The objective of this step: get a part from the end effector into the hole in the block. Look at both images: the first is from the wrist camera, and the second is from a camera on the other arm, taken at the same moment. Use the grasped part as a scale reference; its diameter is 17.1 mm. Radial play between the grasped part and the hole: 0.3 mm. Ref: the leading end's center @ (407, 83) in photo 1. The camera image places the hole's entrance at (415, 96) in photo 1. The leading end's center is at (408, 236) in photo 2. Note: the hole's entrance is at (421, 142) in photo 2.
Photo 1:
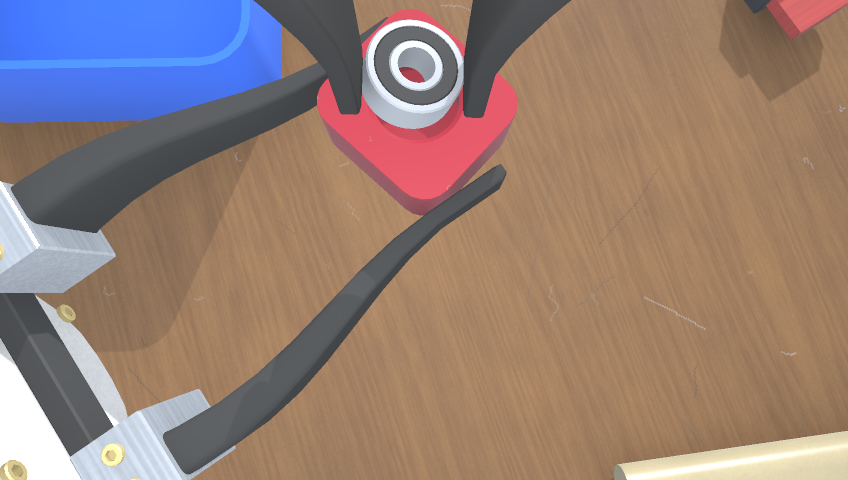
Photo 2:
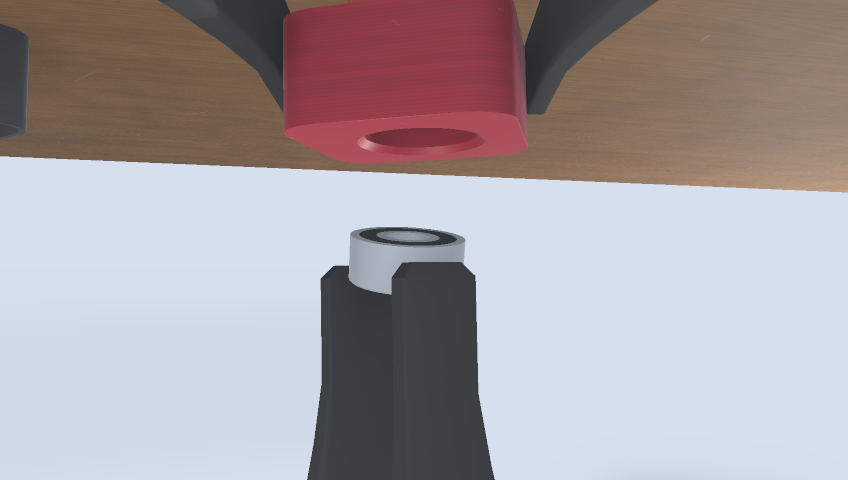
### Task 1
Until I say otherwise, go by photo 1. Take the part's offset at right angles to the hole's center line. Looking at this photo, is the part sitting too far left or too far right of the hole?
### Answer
It's sitting too far left.
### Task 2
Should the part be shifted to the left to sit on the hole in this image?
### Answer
No
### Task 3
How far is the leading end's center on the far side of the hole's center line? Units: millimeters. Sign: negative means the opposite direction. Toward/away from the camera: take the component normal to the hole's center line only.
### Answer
-4
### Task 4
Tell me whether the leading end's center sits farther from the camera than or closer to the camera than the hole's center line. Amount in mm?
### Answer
Closer, 4 mm
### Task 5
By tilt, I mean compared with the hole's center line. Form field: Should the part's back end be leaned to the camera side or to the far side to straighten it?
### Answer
The back end should be leaned 3° to the camera side.
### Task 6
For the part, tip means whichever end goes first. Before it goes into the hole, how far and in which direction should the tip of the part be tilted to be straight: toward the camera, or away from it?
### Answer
3° away from the camera
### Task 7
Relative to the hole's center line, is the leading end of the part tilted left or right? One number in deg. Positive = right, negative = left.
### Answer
-14
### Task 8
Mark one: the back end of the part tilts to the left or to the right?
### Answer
right
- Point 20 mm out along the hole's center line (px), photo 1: (415, 50)
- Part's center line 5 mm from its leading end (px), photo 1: (414, 70)
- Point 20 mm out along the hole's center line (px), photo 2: (423, 271)
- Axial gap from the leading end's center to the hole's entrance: 15 mm
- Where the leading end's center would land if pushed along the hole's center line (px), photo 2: (406, 138)
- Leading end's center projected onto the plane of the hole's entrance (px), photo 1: (409, 113)
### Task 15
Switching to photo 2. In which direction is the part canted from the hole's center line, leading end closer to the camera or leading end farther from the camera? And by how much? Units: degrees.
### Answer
Closer, 13°
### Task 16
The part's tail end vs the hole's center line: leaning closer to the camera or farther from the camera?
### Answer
Farther
